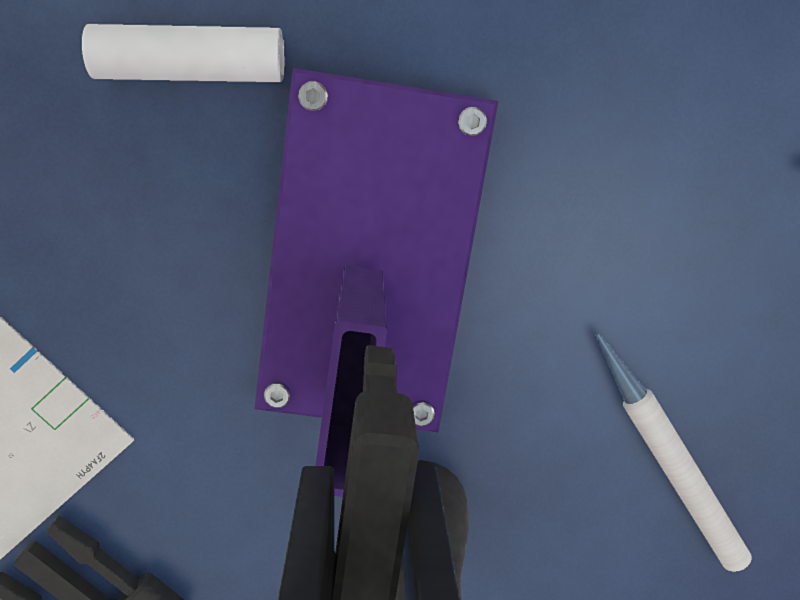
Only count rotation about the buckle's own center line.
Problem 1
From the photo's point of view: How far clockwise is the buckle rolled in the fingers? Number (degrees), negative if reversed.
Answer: +7
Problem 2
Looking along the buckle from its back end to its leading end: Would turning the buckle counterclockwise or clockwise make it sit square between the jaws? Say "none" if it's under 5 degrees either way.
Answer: counterclockwise
